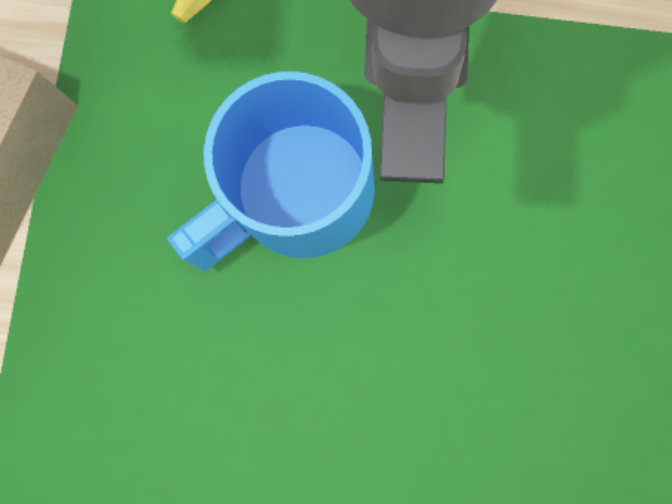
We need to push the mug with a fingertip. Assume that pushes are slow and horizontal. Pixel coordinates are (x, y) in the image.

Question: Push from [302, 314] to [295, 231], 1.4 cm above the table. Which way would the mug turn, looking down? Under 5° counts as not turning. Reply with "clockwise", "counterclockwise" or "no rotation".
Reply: no rotation
